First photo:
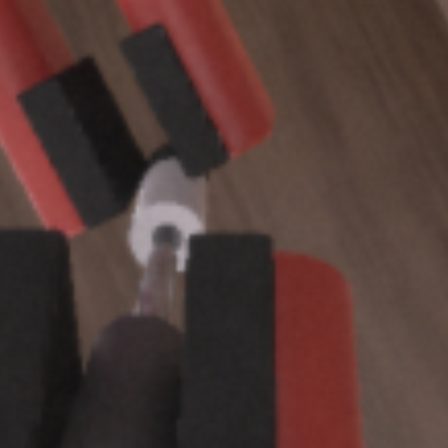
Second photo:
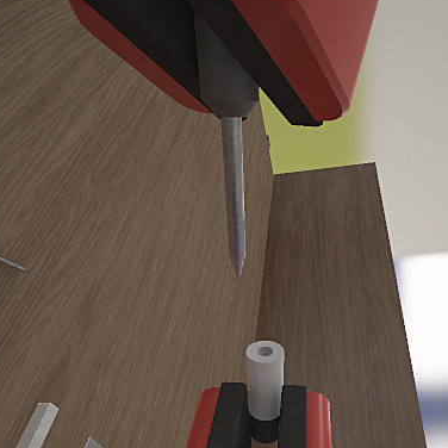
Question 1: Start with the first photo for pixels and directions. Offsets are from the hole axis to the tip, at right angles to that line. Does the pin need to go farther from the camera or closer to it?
Farther from the camera, by 7.0 mm.
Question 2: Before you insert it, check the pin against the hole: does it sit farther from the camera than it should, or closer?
Closer
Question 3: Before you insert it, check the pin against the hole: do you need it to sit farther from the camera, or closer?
Farther
